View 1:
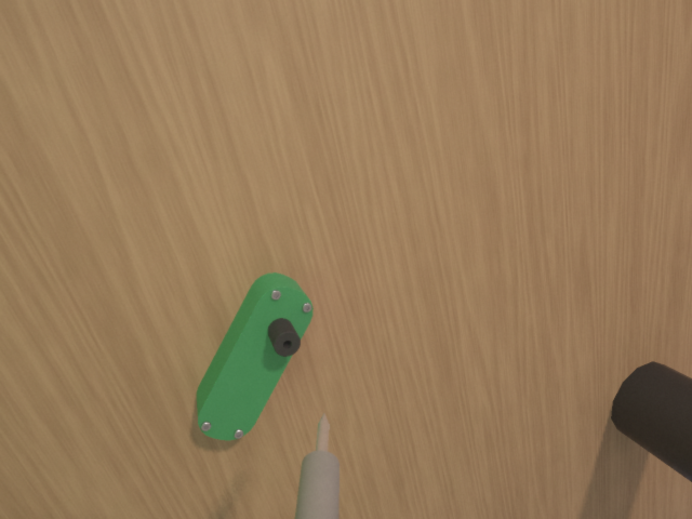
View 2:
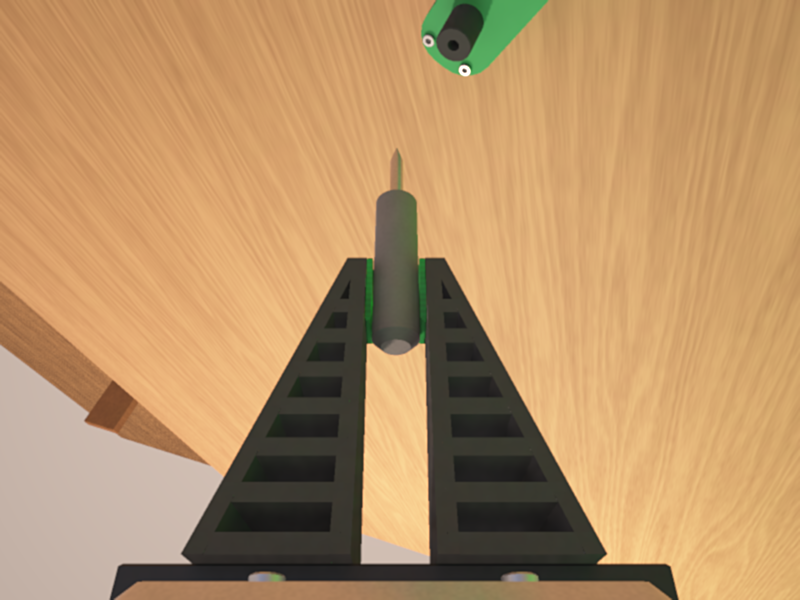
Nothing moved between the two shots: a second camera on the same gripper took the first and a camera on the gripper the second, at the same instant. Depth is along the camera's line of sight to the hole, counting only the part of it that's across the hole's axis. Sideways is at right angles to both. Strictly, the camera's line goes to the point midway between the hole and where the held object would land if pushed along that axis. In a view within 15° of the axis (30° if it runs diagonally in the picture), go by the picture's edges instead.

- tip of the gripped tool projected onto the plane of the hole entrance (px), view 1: [288, 342]
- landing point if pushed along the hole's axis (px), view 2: [452, 47]
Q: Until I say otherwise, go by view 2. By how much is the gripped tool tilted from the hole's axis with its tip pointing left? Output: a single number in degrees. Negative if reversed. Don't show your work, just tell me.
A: 18
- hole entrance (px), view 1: [287, 344]
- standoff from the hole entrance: 49.9 mm
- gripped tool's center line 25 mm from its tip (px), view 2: [396, 215]
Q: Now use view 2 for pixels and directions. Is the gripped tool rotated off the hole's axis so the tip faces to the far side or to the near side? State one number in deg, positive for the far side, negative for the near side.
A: 9
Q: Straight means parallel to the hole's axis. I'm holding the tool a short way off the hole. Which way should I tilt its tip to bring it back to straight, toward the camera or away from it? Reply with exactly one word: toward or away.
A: toward
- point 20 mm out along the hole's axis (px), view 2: [433, 82]
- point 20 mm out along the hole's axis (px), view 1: [299, 368]
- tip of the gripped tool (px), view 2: [396, 148]
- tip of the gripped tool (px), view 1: [324, 413]
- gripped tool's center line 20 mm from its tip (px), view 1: [320, 462]
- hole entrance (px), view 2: [453, 45]
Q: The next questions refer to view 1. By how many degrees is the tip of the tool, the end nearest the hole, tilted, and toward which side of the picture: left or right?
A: 20° to the right
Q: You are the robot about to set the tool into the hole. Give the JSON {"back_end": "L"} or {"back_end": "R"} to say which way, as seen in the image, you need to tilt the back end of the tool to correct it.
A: {"back_end": "R"}
